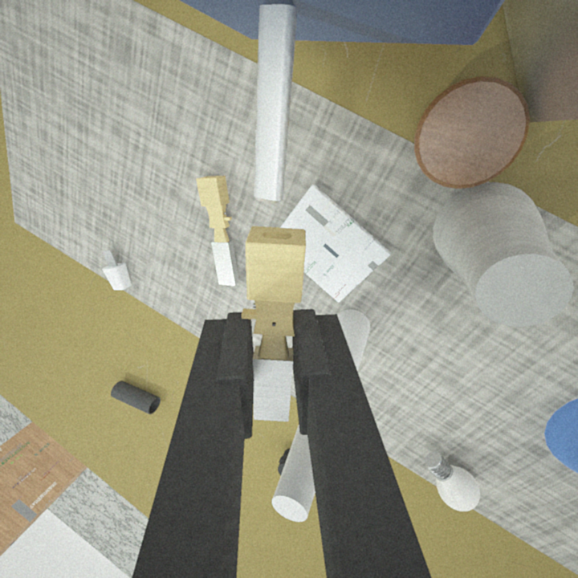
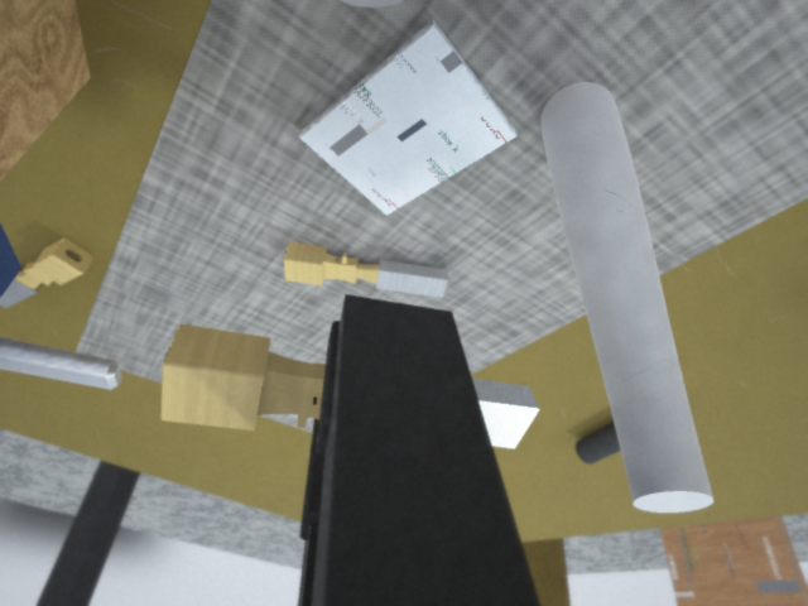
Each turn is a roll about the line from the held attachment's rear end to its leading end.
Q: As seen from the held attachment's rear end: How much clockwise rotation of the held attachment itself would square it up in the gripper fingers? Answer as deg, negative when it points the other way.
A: 6
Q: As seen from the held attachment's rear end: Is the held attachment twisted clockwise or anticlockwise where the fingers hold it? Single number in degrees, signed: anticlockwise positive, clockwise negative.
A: 6
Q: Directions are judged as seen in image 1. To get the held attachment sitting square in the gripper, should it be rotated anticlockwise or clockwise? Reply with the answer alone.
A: anticlockwise
